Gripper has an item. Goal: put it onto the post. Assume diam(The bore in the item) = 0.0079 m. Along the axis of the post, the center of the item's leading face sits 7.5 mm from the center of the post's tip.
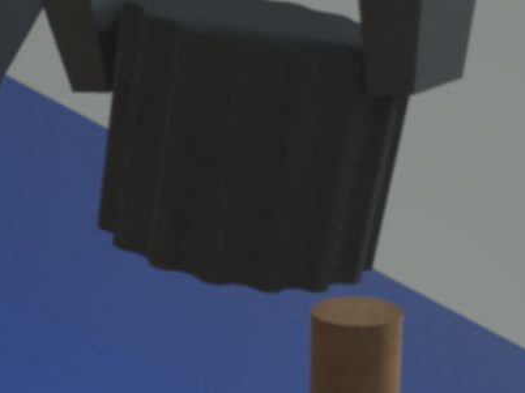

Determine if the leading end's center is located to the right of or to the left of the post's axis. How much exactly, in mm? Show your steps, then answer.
Leading end at [237, 238], post at [356, 310]
Gap along the axis ≈ 7.5 mm
Pushed straight on, it lands at [237, 331]
Its miss has a component of 118.6 px left
Scale that way ≈ 12.43 px/mm
Offset = 118.6 / 12.43 = 9.5 mm
Answer: left, 9.5 mm
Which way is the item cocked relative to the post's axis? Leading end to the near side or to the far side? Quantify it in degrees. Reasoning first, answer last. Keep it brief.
If it were straight, the item would be seen about 75° from end-on
It's seen about 71° from end-on
Its rear end leans 75 - 71 = 4° to the near side, so its leading end points to the far side
Answer: far side, 4 deg
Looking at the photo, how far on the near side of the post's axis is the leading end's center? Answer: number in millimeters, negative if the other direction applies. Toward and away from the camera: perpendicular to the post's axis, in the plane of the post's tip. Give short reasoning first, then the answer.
Leading end at [237, 238], post at [356, 310]
Gap along the axis ≈ 7.5 mm
Pushed straight on, it lands at [237, 331]
Its miss has a component of 22.5 px to the near side
Scale that way ≈ 4.07 px/mm
Offset = 22.5 / 4.07 = 5.5 mm
Answer: 5.5
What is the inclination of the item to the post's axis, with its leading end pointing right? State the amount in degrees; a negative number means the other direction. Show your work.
Leading end at [237, 238]
10 mm back along its center line: [258, 109]
If it were straight, that would be at [236, 105]
The difference has a component of 22.6 px right
At about 13.78 px/mm, that's 22.6 / 13.78 = 1.6 mm
Its rear end leans asin(1.6 / 10) = 9° that way, so its leading end points left
Answer: -9
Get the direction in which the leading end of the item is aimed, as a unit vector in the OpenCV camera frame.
[-0.19, 0.88, 0.42]
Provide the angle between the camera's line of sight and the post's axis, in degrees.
71 deg
